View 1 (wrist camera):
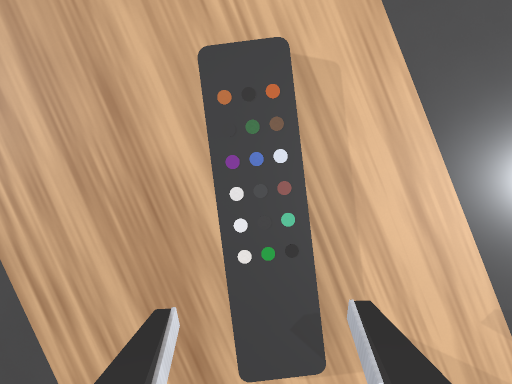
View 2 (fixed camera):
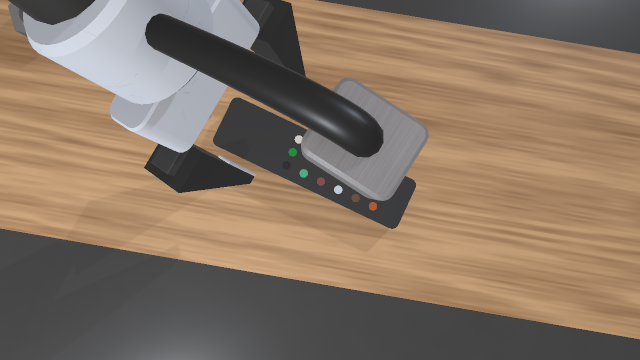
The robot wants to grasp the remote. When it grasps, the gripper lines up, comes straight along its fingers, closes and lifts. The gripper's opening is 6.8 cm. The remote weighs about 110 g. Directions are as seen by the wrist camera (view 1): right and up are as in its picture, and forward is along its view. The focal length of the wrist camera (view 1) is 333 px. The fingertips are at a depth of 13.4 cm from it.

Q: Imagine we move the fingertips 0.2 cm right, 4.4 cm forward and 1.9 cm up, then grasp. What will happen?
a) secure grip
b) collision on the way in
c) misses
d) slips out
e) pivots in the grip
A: a

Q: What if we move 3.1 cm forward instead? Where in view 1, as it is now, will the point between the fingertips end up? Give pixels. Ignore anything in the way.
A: [261, 289]

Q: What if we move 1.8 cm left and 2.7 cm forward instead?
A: [225, 292]

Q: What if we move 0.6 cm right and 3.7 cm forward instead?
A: [273, 286]

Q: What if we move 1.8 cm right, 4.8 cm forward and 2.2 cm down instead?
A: [293, 319]
